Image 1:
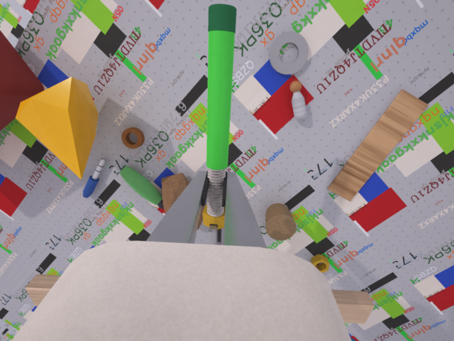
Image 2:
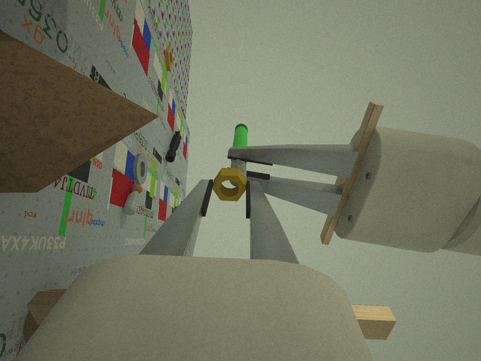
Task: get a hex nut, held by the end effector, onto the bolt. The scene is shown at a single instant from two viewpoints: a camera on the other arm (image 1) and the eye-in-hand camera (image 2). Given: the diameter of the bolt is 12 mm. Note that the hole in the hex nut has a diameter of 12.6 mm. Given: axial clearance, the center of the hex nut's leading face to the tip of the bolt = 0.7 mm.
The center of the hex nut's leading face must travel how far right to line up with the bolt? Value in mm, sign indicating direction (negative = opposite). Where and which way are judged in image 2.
+5
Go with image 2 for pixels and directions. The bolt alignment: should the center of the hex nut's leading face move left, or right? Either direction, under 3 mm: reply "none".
right
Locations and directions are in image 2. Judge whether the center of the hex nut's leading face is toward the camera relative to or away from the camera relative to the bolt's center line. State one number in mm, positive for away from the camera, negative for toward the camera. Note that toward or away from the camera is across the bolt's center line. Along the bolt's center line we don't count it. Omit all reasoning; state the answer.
+1
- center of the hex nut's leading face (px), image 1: (217, 209)
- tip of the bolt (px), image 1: (215, 212)
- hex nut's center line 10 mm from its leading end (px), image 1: (217, 220)
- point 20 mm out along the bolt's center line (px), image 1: (214, 235)
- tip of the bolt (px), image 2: (237, 179)
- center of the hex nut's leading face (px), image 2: (230, 180)
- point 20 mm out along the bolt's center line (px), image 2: (236, 194)
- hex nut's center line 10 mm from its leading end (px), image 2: (229, 188)
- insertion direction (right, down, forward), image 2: [0.02, -0.48, 0.88]
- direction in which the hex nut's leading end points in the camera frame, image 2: [0.03, -0.52, 0.85]
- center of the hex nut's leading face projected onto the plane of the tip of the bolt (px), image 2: (230, 180)
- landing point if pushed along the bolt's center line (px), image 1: (217, 208)
